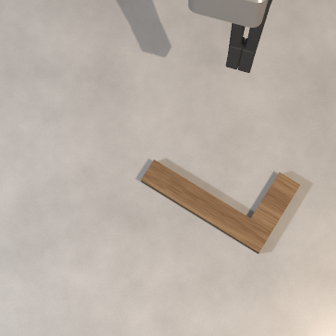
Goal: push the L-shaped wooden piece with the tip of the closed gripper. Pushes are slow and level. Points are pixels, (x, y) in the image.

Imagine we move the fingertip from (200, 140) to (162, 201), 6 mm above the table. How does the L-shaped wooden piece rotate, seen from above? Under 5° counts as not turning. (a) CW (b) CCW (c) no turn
b
